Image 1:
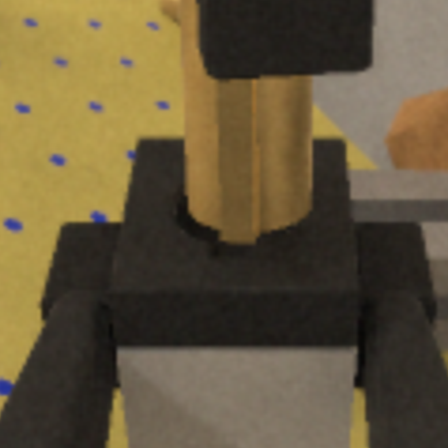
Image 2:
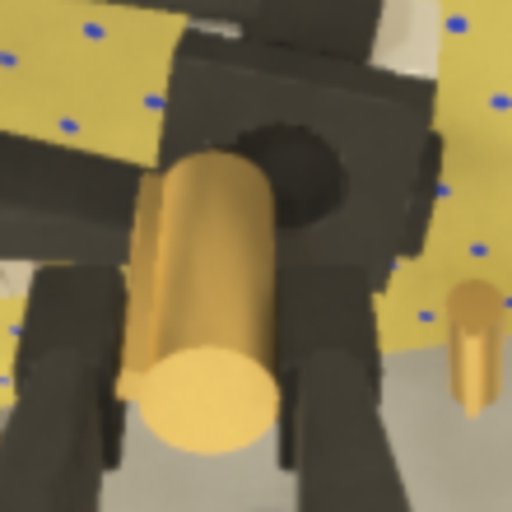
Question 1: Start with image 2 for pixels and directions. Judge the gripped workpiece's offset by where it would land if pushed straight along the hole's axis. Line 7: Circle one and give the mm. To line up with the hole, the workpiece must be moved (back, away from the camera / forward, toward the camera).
Forward, toward the camera, 2.1 mm
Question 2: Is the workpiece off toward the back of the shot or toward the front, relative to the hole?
Toward the back
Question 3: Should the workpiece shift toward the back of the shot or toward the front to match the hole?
Toward the front
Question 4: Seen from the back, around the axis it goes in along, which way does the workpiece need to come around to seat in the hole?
Counterclockwise
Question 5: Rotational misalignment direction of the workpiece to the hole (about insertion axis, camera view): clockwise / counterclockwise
clockwise
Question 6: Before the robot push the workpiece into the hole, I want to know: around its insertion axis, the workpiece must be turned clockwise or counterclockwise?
Counterclockwise
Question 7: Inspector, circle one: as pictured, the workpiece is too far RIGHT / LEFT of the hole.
Left
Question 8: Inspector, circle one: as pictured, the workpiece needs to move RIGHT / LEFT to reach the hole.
Right
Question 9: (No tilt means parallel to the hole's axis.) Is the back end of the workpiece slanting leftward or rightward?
It slants rightward.
